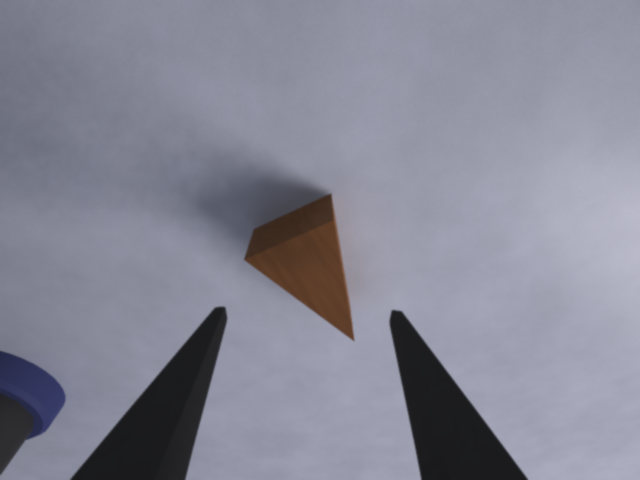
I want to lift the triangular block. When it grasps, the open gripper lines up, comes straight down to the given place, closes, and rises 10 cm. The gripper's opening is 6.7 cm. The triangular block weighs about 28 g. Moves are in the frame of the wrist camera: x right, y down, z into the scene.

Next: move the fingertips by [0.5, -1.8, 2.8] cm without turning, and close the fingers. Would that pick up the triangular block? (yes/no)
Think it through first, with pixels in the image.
Open fingertips: [252, 264] and [387, 267]
Their height above the table: 1.9 cm
Way in: clear.
The fingers overlap it by 0.8 cm from their tips.
Width at the pads: 3.5 cm
Once gripped, the pads press on it about 15° from head-on.
Weight: about 28 g
Center of mass: [313, 262], 0.5 cm horizontally from the middle of where it's gripped
The pads can hold that.
Answer: yes
